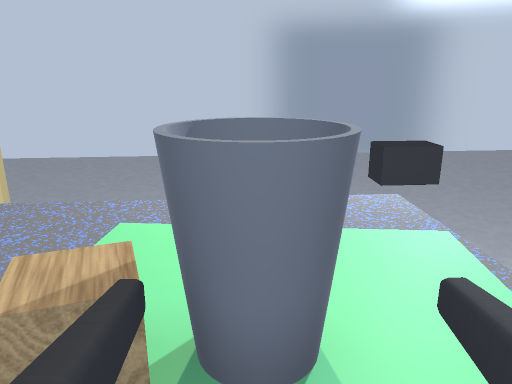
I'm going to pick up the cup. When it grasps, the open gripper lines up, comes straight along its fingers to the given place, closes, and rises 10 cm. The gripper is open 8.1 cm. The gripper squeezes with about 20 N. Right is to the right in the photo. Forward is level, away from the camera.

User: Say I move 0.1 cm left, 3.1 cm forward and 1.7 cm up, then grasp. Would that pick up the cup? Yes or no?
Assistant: No
